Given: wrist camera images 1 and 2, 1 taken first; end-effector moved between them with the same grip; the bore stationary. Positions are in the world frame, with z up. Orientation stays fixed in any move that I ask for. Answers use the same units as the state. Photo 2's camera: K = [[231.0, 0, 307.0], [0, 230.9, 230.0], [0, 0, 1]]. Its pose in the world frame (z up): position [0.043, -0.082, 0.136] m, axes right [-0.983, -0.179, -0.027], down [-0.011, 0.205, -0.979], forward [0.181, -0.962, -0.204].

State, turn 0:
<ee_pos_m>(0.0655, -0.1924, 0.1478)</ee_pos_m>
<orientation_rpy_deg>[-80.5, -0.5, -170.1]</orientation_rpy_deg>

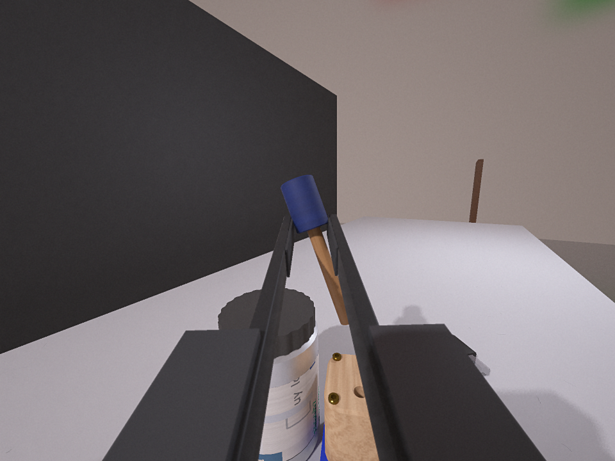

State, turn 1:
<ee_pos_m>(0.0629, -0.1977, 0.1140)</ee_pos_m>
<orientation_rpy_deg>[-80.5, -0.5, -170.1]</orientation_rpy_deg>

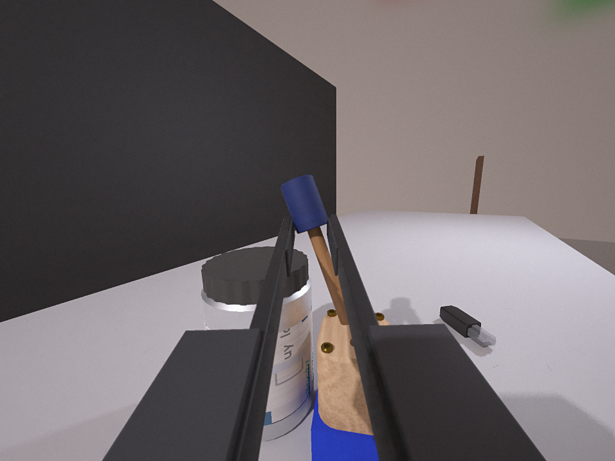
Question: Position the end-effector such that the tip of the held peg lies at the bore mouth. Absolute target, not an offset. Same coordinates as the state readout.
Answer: (0.0582, -0.1965, 0.1049)
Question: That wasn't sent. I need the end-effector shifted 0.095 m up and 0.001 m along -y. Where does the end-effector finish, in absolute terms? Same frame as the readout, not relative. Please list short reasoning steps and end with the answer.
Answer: Now at (0.0629, -0.1977, 0.1140)
Move by (0.0000, -0.0010, 0.0950)
x: 0.0629 + 0.0000 = 0.0629
y: -0.1977 - 0.0010 = -0.1987
z: 0.1140 + 0.0950 = 0.2090
=> (0.0629, -0.1987, 0.2090)
